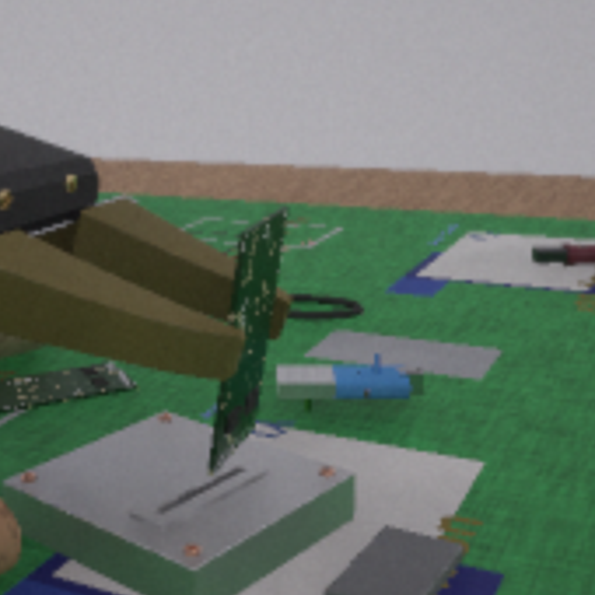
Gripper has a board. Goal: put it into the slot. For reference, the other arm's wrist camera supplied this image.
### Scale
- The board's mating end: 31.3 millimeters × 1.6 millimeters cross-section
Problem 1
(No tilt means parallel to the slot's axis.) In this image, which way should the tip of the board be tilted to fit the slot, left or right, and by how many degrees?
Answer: Right, 8.2 degrees
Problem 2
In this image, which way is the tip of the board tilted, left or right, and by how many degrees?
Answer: Left, 8.2 degrees
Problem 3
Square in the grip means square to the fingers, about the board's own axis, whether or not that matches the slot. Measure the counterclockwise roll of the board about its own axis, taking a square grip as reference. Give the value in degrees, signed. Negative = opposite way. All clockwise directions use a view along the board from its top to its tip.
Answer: 0.6
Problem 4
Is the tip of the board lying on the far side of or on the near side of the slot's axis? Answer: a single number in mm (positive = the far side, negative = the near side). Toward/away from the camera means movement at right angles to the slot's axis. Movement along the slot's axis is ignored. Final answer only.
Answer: 3.2
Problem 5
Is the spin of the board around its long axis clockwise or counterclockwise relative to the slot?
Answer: counterclockwise
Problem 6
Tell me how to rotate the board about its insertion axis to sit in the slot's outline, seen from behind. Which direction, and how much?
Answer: Clockwise, 19.4 degrees
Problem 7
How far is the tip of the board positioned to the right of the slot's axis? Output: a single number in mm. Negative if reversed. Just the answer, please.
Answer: 8.6
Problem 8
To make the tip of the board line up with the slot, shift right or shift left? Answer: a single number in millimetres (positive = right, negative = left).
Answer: -8.6
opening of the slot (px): (200, 488)
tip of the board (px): (232, 450)
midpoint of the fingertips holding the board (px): (263, 337)
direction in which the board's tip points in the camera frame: [-0.10, 0.91, 0.41]
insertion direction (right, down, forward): [0.04, 0.94, 0.35]
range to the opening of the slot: 26.6 cm
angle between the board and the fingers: 82.5 degrees
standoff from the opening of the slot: 9.4 mm
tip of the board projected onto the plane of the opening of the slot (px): (232, 482)
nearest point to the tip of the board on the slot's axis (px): (199, 456)
